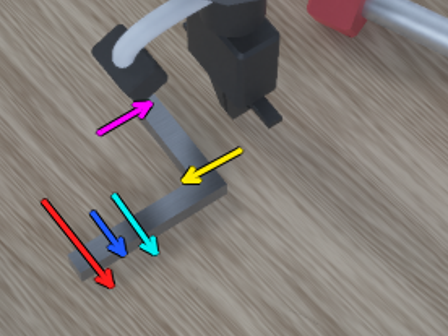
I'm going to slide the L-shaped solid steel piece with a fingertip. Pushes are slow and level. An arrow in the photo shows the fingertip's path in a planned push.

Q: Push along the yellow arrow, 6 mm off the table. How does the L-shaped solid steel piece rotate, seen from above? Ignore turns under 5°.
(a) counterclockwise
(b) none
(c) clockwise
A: b
